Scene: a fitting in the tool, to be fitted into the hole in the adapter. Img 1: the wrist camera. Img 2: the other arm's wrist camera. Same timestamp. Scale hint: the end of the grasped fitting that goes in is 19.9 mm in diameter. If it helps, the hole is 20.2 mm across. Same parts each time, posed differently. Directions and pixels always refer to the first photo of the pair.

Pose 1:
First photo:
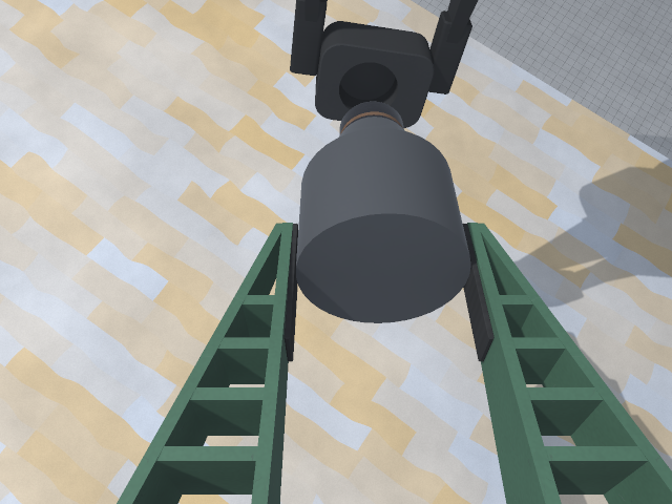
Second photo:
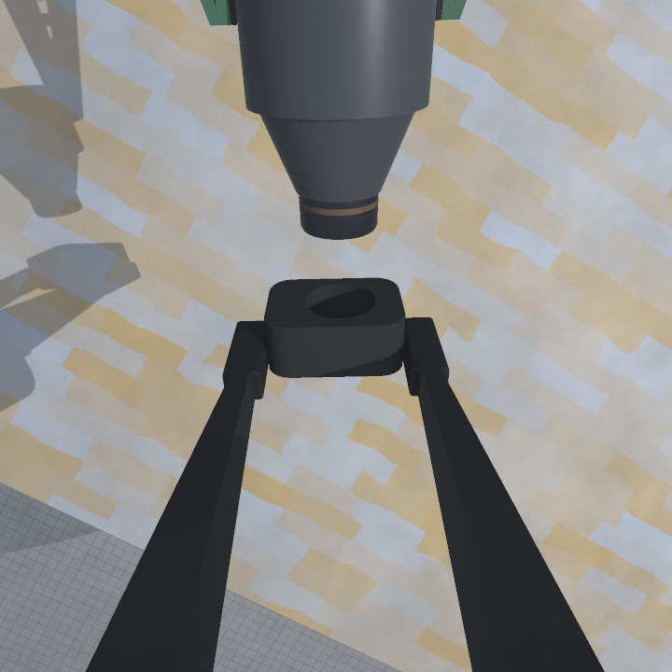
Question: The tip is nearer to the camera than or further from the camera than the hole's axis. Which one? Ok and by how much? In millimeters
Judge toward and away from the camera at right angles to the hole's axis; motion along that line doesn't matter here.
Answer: 0.0 mm
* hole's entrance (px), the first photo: (368, 89)
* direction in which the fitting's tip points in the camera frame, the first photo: [0.00, -0.75, 0.66]

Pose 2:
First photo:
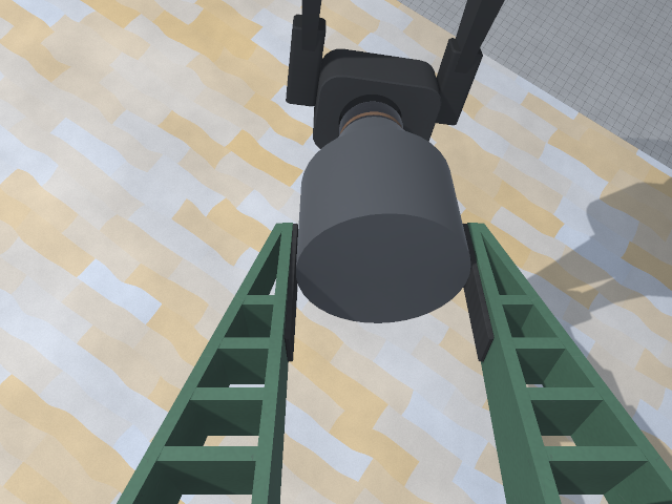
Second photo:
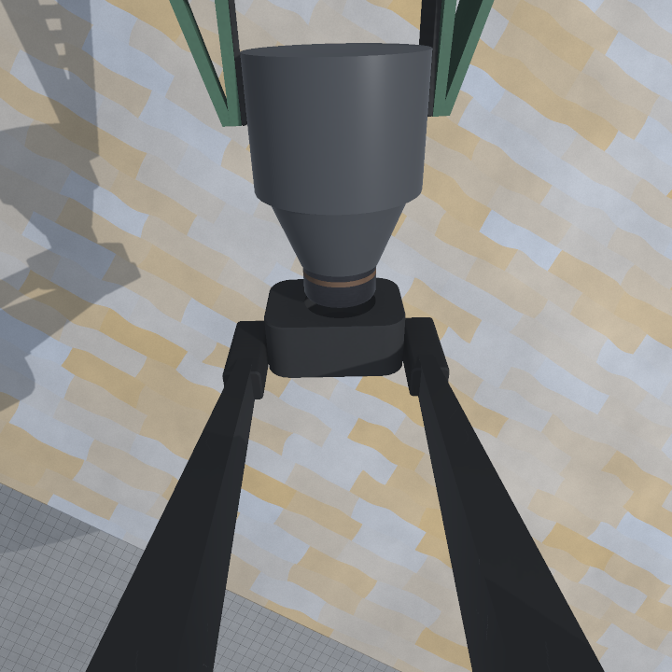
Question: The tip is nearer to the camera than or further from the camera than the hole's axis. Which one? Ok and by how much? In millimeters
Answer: 0.0 mm
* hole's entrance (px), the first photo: (370, 122)
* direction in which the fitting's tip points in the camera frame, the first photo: [0.00, -0.75, 0.66]

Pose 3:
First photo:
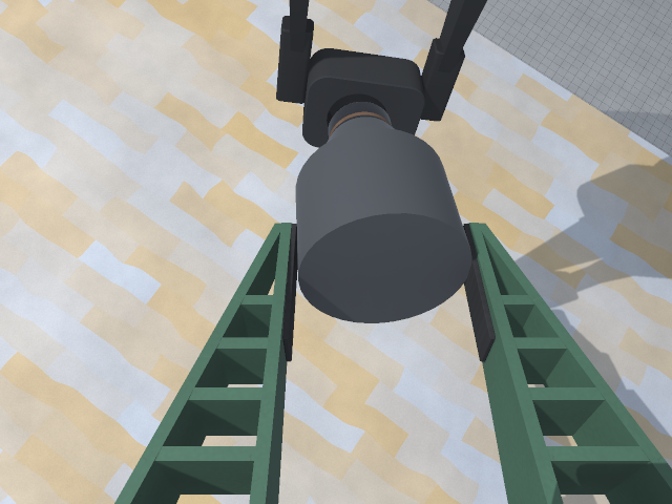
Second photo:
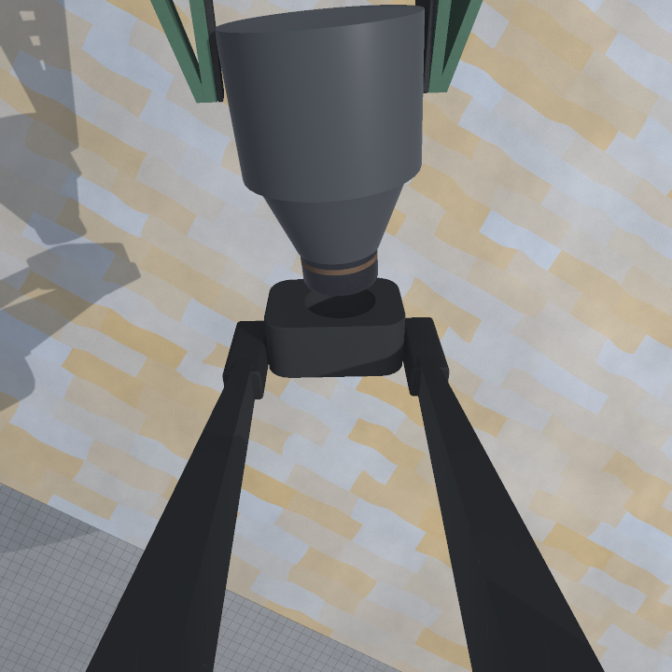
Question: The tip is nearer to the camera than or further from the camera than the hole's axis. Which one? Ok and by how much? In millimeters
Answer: 3.9 mm nearer
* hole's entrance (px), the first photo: (357, 120)
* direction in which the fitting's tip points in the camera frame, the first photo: [-0.07, -0.75, 0.66]

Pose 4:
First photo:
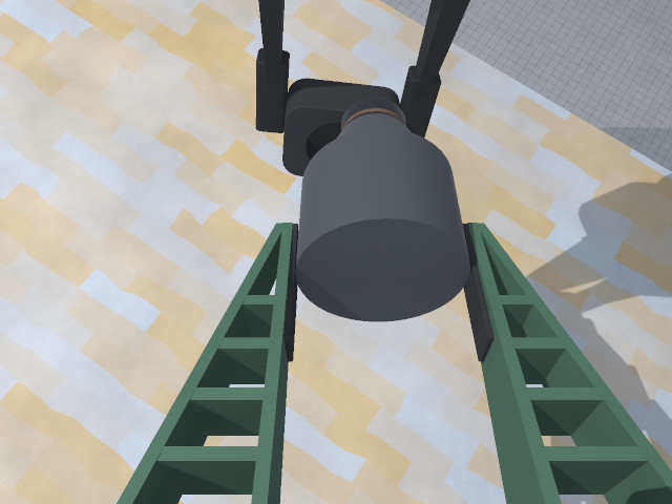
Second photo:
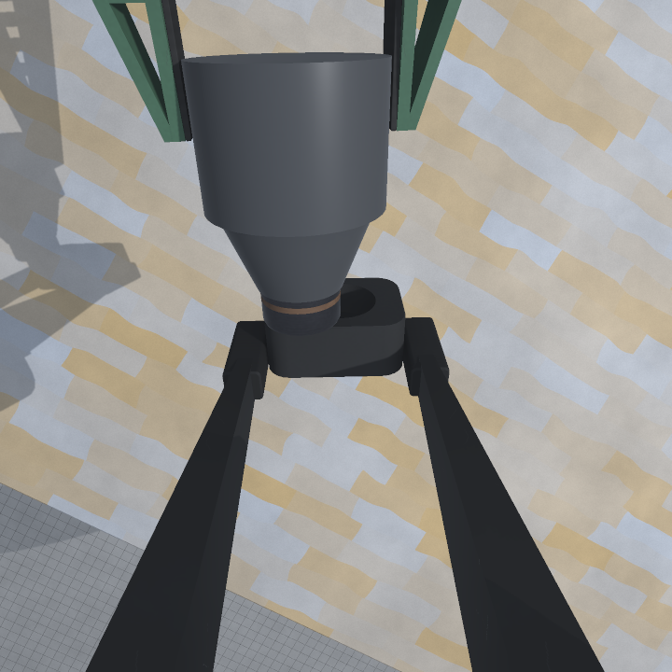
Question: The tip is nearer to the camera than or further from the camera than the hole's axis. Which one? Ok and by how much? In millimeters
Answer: 10.9 mm nearer
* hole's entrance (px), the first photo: (336, 148)
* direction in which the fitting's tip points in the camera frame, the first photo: [0.01, -0.78, 0.63]

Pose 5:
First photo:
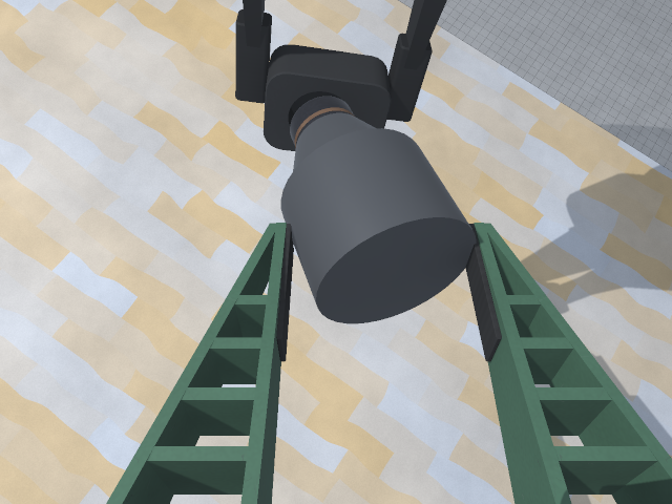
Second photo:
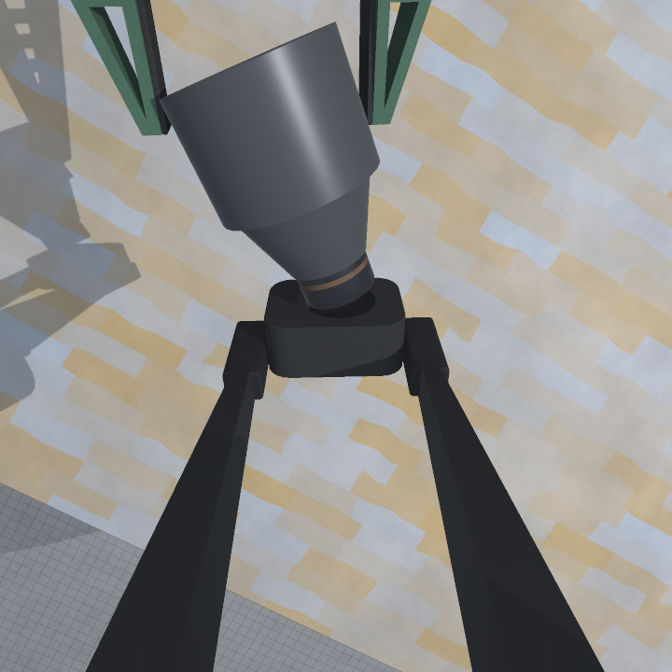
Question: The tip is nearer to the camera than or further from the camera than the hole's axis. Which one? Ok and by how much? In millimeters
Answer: 2.2 mm nearer
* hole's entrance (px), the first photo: (320, 119)
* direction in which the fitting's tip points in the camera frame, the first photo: [-0.33, -0.77, 0.55]
